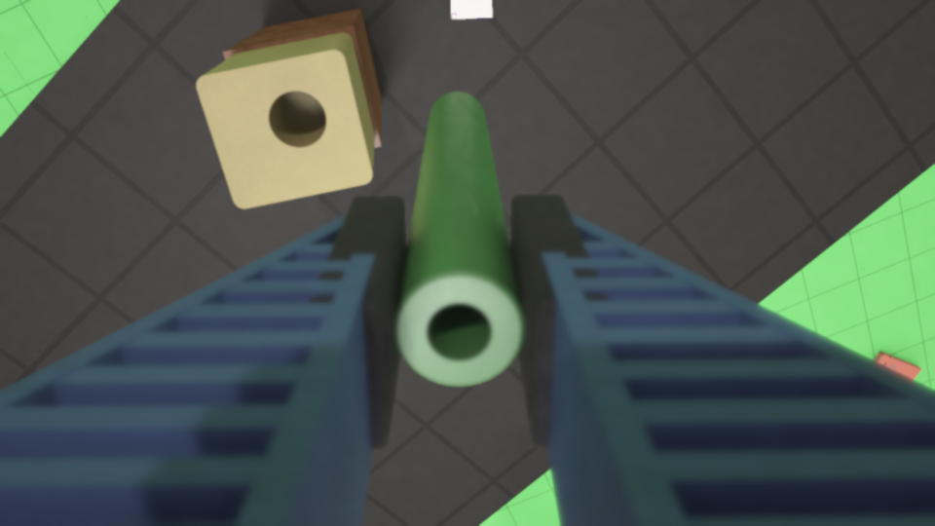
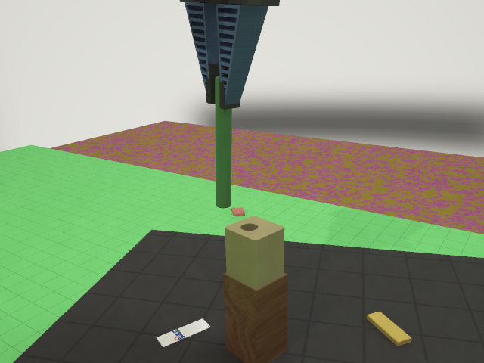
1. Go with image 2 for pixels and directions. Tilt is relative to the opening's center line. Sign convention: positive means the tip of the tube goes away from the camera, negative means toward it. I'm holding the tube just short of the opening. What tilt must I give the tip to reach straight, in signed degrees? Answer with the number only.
-5

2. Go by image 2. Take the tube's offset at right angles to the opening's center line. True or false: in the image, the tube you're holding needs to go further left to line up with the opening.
False

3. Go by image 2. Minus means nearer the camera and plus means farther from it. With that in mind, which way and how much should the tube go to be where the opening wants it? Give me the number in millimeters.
-37 mm

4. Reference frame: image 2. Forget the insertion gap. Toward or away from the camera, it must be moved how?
Toward the camera

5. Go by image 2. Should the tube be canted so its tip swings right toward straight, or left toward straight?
Right
